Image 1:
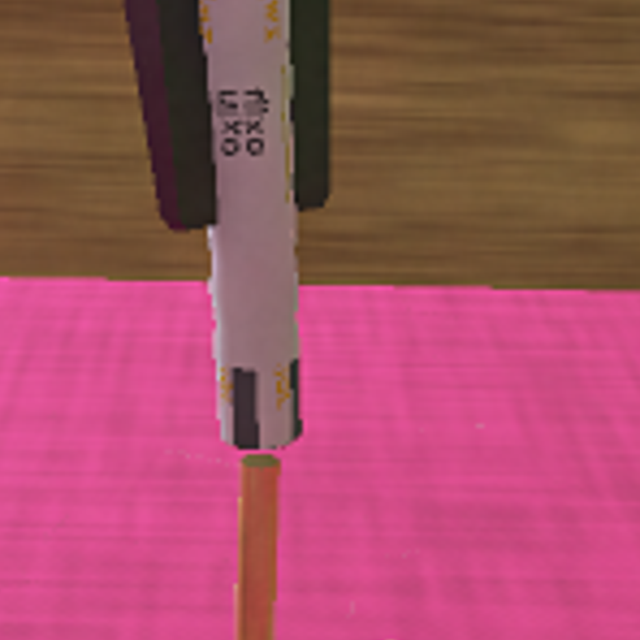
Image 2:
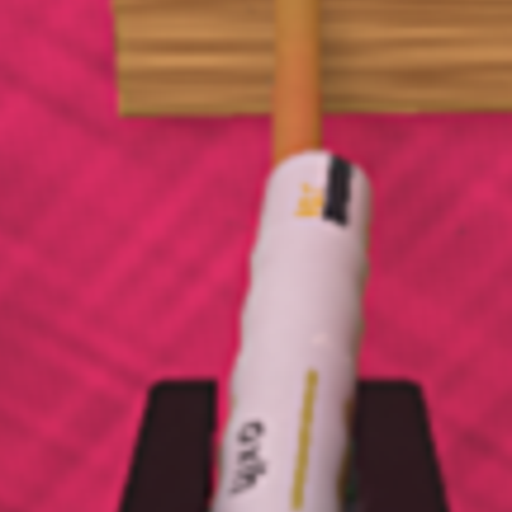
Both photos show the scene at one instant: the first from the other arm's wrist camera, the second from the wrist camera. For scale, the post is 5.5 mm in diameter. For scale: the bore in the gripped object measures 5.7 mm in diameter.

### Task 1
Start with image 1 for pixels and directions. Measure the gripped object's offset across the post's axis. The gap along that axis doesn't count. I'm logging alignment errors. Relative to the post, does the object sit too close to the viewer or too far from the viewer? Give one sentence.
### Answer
It sits too far from the viewer.
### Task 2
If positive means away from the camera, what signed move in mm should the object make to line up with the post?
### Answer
-3.8 mm
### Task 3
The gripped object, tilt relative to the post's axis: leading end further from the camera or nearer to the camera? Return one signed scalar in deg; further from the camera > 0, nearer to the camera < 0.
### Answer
3
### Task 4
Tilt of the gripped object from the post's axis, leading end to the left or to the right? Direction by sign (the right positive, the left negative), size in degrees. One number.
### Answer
4
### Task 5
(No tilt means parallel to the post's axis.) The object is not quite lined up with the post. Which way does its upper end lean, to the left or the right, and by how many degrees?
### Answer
To the left, 4°
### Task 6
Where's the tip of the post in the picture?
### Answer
(260, 460)
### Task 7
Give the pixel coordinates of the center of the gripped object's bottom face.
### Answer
(261, 435)
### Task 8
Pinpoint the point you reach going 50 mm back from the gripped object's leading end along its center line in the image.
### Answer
(244, 64)
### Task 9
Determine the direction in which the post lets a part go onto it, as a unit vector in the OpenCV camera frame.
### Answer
[-0.02, 0.90, 0.44]
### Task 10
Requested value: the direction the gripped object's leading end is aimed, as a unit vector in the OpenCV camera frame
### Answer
[0.05, 0.88, 0.48]
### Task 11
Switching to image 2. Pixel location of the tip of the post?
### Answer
(296, 205)
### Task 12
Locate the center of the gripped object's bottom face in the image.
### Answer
(319, 195)
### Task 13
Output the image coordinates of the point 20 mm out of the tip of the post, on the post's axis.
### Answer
(296, 329)
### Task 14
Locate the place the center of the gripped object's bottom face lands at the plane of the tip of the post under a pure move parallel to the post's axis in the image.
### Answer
(319, 182)
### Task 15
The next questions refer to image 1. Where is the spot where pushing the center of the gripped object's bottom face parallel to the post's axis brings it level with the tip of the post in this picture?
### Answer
(260, 450)
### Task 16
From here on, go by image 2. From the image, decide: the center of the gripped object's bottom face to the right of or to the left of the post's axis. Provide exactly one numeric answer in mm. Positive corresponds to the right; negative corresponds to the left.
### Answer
2.4
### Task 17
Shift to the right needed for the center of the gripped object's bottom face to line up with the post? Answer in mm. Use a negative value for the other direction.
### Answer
-2.4
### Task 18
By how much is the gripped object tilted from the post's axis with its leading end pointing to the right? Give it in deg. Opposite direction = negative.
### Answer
5
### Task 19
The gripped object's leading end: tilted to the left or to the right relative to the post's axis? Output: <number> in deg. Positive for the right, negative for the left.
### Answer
5
